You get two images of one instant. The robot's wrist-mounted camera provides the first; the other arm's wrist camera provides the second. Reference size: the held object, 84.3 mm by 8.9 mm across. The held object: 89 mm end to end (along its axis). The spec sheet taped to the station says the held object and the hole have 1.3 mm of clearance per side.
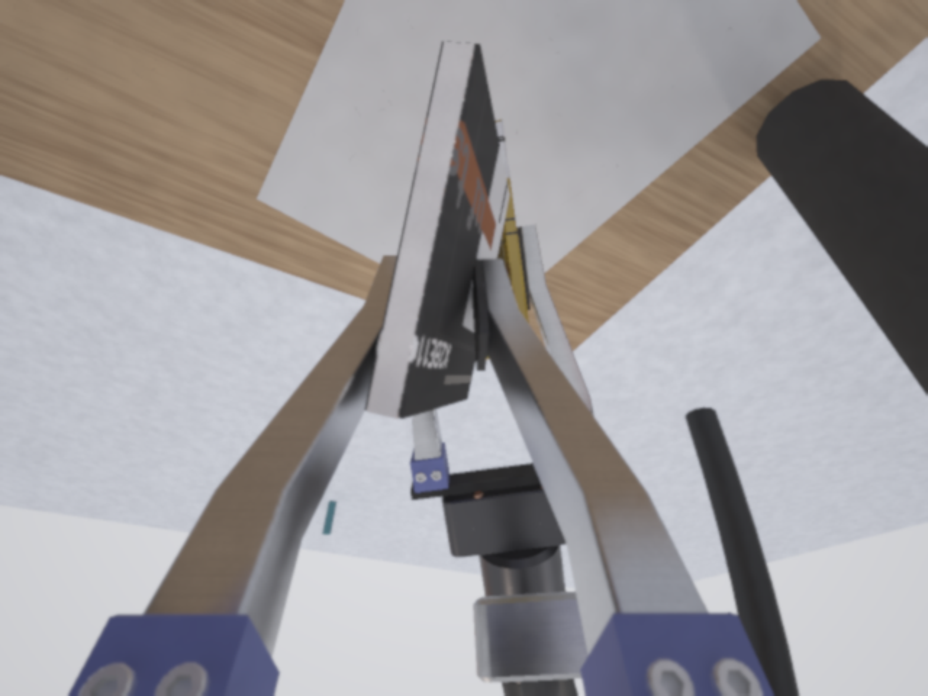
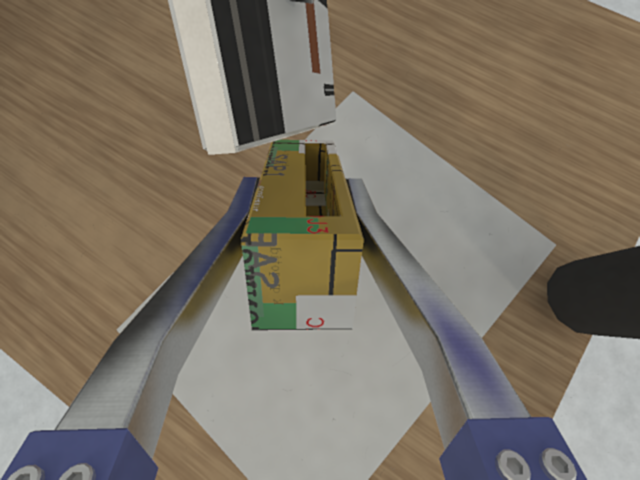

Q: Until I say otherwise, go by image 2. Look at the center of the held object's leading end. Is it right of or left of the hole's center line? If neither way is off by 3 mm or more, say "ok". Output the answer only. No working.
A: Left
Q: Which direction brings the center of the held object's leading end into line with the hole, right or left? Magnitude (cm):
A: Right, 0.99 cm
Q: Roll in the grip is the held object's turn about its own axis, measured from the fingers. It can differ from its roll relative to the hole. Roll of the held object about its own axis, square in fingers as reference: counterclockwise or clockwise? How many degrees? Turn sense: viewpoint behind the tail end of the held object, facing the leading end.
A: Clockwise, 10 degrees
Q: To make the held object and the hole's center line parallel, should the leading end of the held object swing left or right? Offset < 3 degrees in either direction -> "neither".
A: Left
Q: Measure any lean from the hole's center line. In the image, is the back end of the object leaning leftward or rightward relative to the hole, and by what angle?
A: Leftward, 7°
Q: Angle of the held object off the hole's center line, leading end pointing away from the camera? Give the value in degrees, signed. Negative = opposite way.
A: -10
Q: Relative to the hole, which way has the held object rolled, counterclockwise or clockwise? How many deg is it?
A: Clockwise, 19 degrees
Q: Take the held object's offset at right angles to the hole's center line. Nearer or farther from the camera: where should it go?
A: farther
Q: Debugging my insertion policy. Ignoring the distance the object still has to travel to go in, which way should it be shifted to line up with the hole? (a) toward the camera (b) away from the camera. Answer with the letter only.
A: b
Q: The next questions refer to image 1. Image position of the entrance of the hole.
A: [492, 233]
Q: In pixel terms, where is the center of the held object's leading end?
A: [478, 295]
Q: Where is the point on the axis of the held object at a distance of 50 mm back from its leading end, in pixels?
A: [455, 266]
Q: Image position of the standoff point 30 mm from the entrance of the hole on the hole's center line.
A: [495, 221]
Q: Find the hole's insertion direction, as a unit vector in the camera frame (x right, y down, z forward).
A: [0.02, -0.09, 1.00]
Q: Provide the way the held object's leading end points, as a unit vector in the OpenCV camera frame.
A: [0.17, 0.06, 0.98]
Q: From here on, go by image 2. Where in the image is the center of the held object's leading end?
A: [292, 133]
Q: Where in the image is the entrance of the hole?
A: [318, 169]
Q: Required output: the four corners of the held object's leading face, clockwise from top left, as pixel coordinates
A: [209, 154], [319, 124], [334, 122], [236, 152]
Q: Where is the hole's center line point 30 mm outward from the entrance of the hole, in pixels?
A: [320, 95]
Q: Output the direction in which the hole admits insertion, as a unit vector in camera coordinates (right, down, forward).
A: [-0.03, 0.85, 0.53]
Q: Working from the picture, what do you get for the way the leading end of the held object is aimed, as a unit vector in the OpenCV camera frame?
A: [0.10, 0.92, 0.38]
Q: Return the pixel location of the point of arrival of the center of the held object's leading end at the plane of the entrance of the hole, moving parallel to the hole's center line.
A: [293, 193]
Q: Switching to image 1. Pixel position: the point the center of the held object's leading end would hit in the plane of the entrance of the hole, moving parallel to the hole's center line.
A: [478, 296]
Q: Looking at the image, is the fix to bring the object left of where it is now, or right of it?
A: The fix is to bring it right.
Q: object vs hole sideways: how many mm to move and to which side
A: 6.4 mm, right
